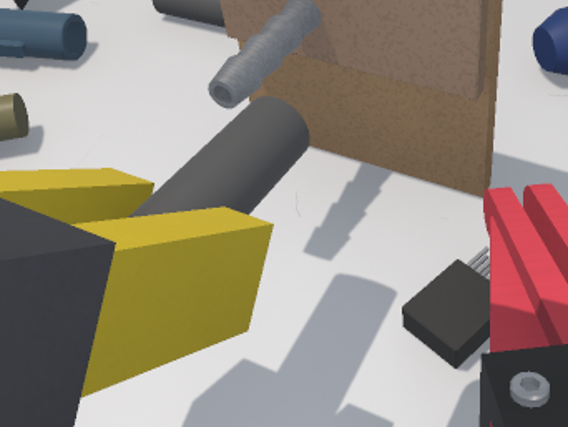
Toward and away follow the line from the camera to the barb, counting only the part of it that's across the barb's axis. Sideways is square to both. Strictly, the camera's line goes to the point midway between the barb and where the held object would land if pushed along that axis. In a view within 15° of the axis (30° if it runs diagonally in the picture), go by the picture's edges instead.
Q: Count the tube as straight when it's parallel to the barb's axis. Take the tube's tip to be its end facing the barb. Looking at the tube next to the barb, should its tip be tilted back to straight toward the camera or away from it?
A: Its tip should be tilted back toward the camera.

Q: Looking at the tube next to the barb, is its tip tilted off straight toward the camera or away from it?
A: Its tip is tilted off away from the camera.

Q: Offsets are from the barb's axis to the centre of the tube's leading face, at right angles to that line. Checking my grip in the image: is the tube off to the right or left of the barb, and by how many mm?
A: Right, 11 mm

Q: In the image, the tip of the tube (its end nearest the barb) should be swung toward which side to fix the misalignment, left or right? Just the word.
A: left

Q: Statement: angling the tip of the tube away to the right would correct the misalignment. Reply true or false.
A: false

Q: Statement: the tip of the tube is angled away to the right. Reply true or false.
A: true
